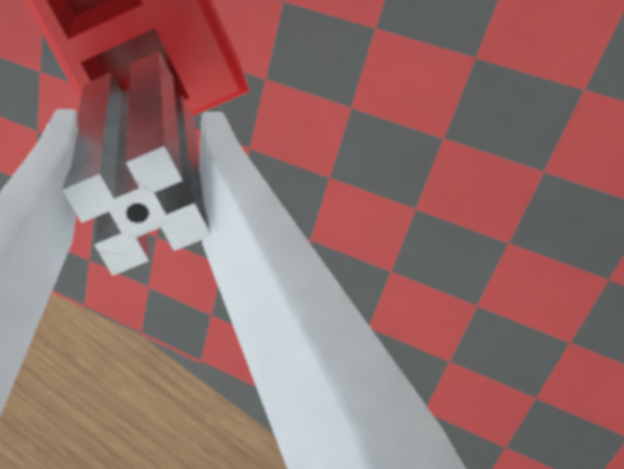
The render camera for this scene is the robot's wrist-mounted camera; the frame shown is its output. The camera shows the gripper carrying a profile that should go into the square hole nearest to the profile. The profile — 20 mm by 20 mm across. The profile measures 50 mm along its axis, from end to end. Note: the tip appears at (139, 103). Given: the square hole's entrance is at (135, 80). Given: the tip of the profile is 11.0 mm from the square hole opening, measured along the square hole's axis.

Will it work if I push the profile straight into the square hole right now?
Not yet. Move the profile 1.1 mm to the left and 1.5 mm nearer to the camera. Then guide it straight in.

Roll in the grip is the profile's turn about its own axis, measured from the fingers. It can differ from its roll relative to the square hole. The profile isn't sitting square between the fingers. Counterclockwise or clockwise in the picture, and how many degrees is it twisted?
Counterclockwise, 27°

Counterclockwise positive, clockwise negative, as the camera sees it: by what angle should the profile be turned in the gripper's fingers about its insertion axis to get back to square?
-27°
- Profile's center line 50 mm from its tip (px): (137, 212)
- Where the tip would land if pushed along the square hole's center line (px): (139, 86)
